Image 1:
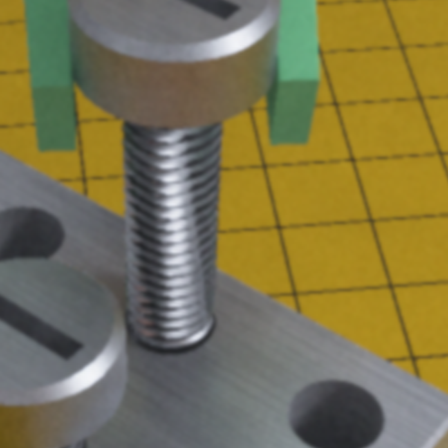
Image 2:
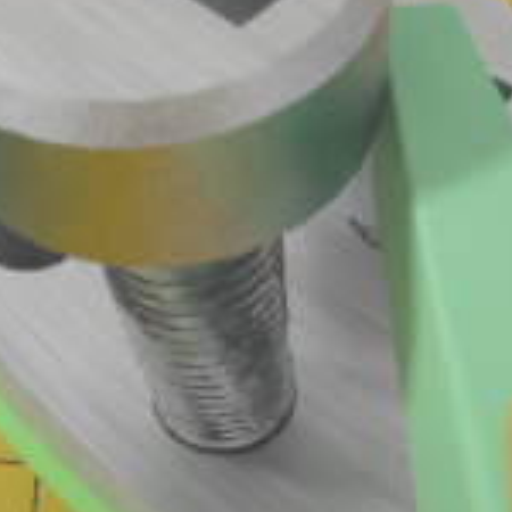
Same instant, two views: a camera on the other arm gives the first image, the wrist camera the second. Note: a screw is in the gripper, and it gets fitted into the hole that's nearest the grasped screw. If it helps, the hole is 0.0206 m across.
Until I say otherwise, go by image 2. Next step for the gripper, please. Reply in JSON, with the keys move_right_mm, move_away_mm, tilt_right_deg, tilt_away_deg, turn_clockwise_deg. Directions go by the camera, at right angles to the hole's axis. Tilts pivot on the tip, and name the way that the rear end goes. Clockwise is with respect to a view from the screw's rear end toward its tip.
{"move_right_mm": 0.0, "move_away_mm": 0.2, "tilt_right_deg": 0, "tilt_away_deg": 0, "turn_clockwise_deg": 0}
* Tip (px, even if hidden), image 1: (170,316)
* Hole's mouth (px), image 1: (170,321)
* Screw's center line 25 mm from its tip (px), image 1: (171,234)
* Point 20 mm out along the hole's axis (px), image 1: (170,255)
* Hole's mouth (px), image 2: (223,392)
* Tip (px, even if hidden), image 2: (223,390)
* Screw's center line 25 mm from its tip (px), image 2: (205,314)
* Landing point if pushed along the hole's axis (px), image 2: (223,393)
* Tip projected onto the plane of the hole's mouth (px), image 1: (170,320)
